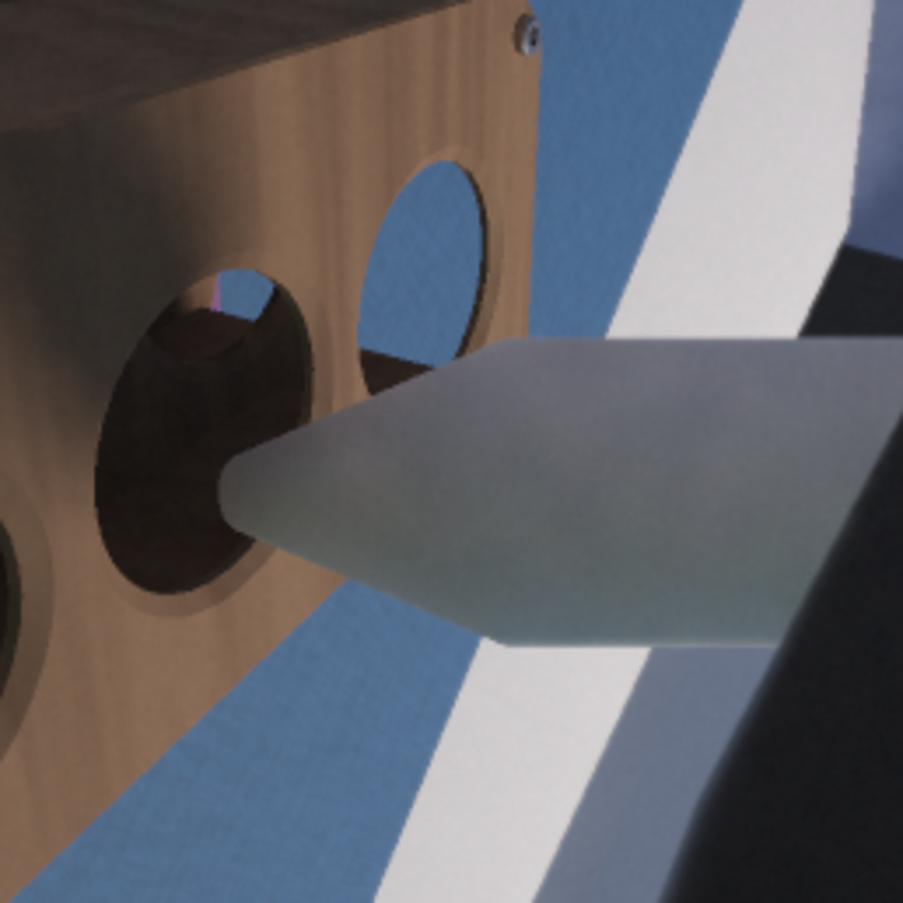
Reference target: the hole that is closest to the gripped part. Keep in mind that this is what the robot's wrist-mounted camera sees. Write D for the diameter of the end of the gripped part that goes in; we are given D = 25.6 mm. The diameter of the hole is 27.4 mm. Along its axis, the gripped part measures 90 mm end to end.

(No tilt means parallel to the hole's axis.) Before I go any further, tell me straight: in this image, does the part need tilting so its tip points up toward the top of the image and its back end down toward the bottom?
Yes
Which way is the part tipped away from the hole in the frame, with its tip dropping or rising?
dropping
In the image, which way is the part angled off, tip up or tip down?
Tip down
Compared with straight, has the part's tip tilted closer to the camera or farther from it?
Farther from the camera.
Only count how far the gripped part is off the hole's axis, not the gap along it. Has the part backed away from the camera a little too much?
Yes
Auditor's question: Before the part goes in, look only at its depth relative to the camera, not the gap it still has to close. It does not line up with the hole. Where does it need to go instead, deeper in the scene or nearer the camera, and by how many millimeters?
Nearer the camera, 1 mm
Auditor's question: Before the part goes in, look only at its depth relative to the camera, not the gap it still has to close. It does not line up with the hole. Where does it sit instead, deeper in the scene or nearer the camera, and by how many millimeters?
Deeper in the scene, 1 mm
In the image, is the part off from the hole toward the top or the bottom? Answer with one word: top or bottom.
bottom
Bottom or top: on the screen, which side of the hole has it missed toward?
bottom
